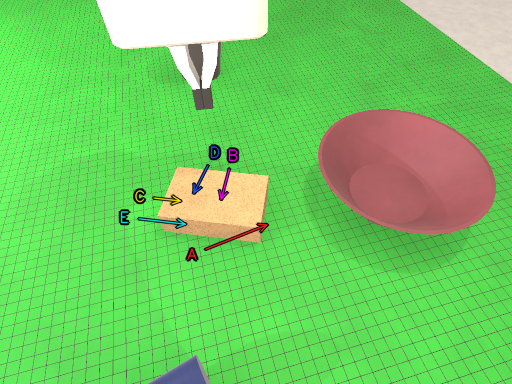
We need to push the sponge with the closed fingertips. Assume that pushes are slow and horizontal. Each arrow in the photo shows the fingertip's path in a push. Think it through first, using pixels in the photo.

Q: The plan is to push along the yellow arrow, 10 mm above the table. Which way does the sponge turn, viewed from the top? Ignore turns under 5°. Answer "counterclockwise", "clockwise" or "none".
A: Center of mass: (217, 203)
Path: (153, 198) to (180, 200)
The line of the push goes through the center of mass.
That leaves almost no lever to turn it.
Answer: none
